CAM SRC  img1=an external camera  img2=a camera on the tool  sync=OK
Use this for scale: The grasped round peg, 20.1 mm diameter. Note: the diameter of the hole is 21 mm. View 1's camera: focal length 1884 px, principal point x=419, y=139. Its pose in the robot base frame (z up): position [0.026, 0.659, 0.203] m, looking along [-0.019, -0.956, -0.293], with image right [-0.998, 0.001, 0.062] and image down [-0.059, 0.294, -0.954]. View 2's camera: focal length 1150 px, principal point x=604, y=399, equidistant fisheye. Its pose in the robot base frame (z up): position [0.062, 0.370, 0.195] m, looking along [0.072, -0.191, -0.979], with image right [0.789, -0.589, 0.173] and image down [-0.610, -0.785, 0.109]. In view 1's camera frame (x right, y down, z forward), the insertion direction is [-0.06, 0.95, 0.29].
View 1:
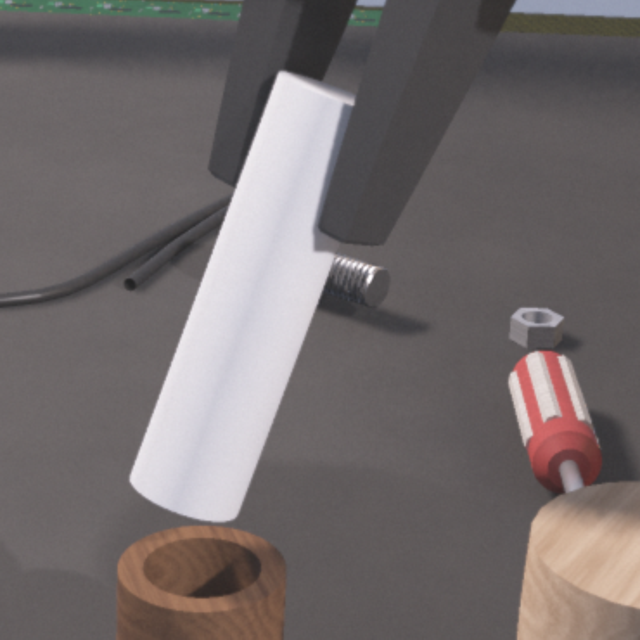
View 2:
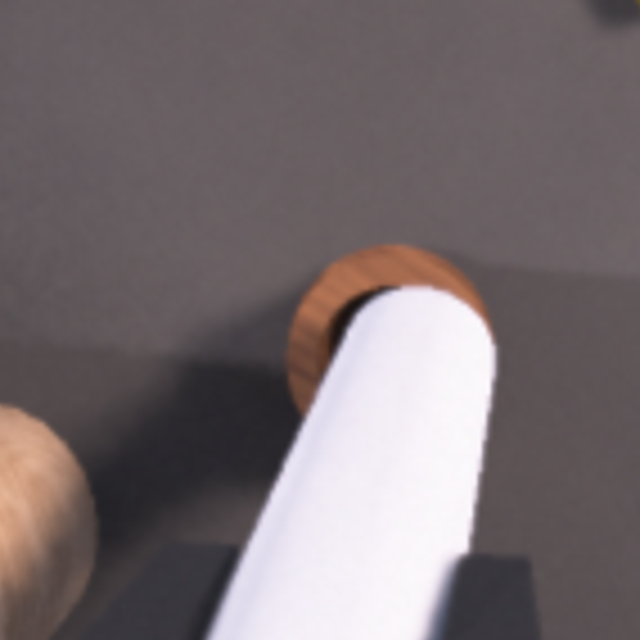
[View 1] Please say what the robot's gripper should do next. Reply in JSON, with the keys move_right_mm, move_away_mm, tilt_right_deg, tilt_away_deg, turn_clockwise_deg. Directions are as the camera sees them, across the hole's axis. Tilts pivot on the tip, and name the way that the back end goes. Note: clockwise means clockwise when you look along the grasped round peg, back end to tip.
{"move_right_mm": 3.6, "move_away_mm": -2.0, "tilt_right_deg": -18, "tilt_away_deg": -8, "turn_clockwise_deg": 0}
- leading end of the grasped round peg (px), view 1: x=184, y=494
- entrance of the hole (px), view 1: x=202, y=567
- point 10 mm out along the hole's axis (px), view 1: x=204, y=516
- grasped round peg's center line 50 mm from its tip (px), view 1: x=281, y=233
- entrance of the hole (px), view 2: x=389, y=360
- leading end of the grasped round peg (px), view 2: x=418, y=360
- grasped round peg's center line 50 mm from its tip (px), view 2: x=357, y=566
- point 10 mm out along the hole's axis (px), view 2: x=389, y=365
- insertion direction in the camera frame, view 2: [-0.17, -0.11, 0.98]
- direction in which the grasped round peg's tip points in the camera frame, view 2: [-0.03, -0.41, 0.91]
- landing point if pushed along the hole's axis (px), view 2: x=417, y=353
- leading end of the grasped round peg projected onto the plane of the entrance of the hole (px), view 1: x=182, y=561
